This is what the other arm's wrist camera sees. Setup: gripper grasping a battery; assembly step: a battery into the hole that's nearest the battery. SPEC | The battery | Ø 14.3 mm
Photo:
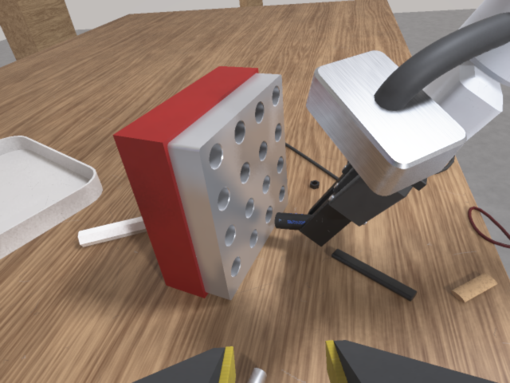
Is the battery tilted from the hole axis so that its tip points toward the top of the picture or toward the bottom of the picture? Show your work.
Tip at (277, 220)
20 mm back along its center line: (298, 222)
If it were straight, that would be at (298, 225)
The difference has a component of 3.0 px toward the top of the picture
At about 1.16 px/mm, that's 3.0 / 1.16 = 2.6 mm
Its tail end leans asin(2.6 / 20) = 7° that way, so its tip points toward the bottom of the picture
Answer: Down
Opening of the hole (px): (269, 214)
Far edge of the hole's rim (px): (271, 215)
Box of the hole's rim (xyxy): [265, 206, 272, 222]
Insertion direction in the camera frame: [-0.91, -0.17, 0.38]
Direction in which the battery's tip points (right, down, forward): [-0.91, -0.03, 0.41]
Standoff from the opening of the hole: 9.4 mm
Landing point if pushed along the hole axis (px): (267, 218)
